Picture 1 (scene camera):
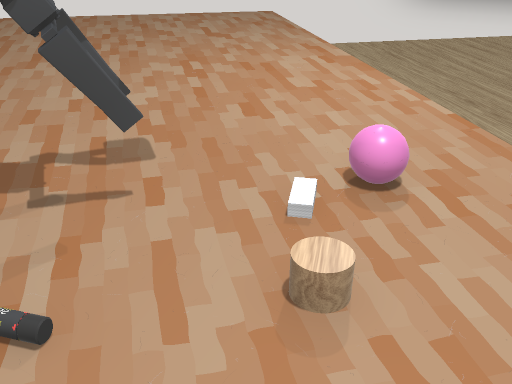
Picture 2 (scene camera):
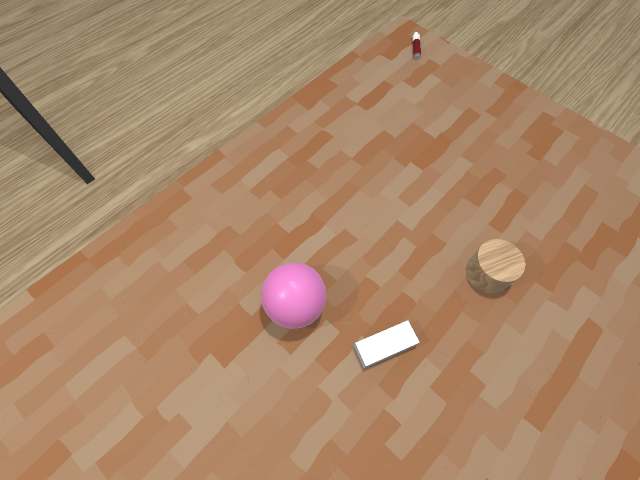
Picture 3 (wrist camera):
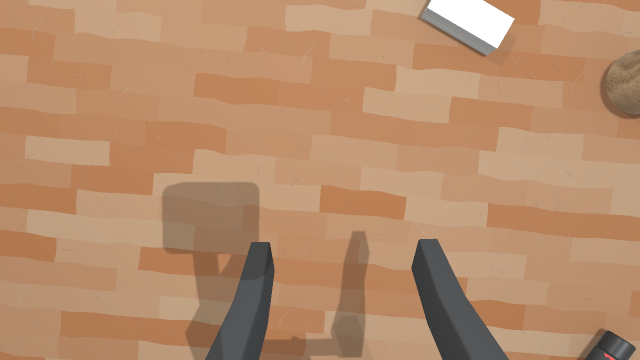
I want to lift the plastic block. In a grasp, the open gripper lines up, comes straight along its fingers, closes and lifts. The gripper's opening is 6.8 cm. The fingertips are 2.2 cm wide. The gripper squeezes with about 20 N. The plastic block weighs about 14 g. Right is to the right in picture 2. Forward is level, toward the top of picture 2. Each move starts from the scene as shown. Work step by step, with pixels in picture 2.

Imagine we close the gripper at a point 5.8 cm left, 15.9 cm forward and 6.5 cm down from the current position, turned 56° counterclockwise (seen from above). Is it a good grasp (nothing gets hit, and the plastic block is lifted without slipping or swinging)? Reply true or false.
Open fingertips: [373, 307] and [404, 379]
Their height above the table: 1.3 cm
Way in: clear.
The fingers overlap it by 0.9 cm from their tips.
Width at the pads: 2.2 cm
Once gripped, the pads press on it head-on.
Weight: about 14 g
Center of mass: [386, 344]
The pads can hold that.
Answer: true

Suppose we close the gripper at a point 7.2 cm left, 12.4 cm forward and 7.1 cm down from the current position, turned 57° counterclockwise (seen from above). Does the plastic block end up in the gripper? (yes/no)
Open fingertips: [359, 347] and [391, 424]
Their height above the table: 0.7 cm
Way in: a finger hits the plastic block at [376, 334].
Answer: no

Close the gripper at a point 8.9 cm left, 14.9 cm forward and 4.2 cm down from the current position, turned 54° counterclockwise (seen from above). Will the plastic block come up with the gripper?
Open fingertips: [344, 310] and [371, 389]
Their height above the table: 3.6 cm
Way in: clear.
Between the pads: nothing. They close 2.7 cm to the side of it.
Answer: No
